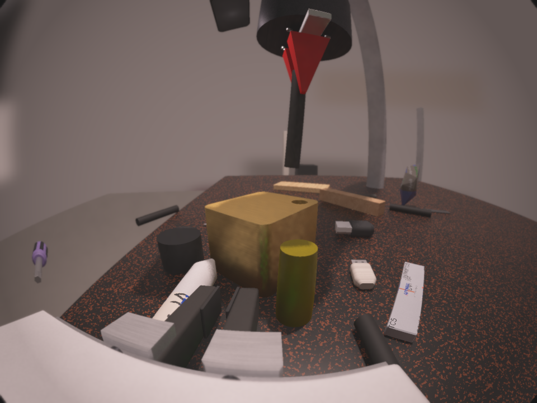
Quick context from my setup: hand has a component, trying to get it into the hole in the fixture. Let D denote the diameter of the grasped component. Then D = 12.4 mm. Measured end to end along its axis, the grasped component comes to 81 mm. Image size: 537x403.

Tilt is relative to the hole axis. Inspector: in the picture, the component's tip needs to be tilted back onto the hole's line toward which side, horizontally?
Right

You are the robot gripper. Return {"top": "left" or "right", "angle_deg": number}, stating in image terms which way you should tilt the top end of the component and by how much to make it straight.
{"top": "left", "angle_deg": 5}

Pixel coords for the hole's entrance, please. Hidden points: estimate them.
(299, 202)

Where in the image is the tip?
(291, 167)

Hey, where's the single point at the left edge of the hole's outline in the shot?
(291, 201)

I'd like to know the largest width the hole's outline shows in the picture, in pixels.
16 px

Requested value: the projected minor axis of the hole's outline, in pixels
4 px

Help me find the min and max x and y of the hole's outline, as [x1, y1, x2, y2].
[291, 200, 307, 204]

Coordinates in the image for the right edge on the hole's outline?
(307, 202)

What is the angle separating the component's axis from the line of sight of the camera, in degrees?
86°

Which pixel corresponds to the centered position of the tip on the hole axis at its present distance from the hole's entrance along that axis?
(300, 167)

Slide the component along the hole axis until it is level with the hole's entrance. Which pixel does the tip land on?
(291, 201)

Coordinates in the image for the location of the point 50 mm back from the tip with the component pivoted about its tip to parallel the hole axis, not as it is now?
(291, 106)
